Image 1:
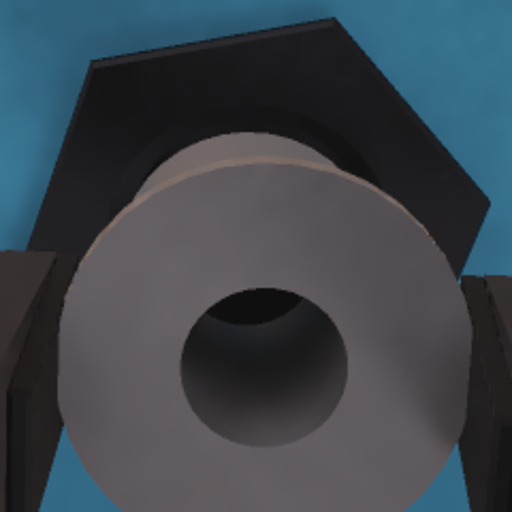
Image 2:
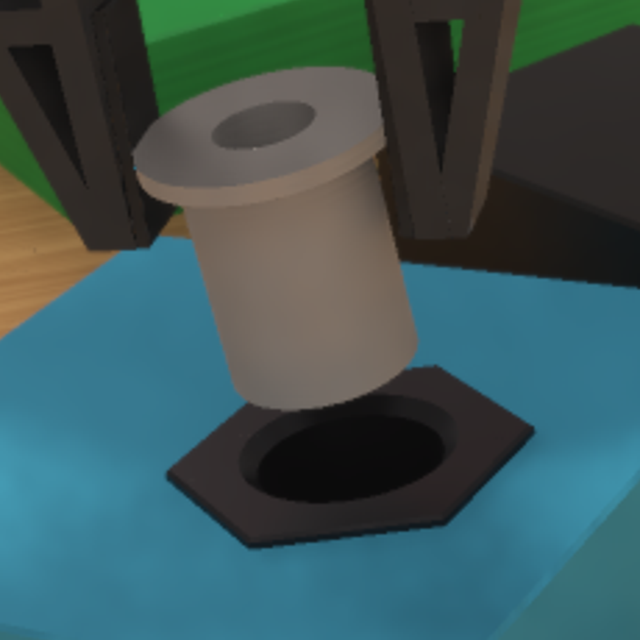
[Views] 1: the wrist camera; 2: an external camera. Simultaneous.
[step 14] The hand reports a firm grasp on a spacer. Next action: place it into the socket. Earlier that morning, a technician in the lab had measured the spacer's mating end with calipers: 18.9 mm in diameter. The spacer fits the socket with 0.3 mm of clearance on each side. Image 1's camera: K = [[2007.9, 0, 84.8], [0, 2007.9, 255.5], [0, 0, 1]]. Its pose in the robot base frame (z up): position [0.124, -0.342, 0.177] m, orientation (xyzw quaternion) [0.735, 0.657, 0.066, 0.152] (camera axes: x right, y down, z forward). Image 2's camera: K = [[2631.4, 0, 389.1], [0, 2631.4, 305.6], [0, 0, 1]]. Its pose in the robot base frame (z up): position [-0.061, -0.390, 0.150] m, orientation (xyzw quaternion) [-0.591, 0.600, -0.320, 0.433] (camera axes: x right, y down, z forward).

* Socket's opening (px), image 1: (248, 244)
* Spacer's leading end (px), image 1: (247, 259)
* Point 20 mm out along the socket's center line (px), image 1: (241, 332)
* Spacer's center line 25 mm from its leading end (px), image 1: (263, 364)
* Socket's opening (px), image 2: (348, 446)
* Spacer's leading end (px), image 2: (325, 359)
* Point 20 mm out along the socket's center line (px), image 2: (318, 269)
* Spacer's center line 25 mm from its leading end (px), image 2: (265, 133)
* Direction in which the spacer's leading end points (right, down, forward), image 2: [0.21, 0.86, 0.46]
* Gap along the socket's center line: 11.3 mm
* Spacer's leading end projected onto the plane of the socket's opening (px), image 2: (342, 458)
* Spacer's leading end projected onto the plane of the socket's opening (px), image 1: (250, 214)

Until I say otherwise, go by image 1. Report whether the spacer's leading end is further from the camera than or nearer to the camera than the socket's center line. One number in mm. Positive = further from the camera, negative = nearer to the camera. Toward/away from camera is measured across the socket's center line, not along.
-2.5

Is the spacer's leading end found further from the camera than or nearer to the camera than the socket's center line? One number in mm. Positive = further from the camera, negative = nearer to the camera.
-2.5

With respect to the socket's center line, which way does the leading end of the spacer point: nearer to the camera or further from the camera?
Further

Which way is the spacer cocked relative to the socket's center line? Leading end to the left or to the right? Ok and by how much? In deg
Left, 3.5 degrees

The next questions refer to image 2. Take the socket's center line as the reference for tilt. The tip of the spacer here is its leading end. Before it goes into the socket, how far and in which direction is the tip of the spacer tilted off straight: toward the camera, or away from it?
2.2° away from the camera
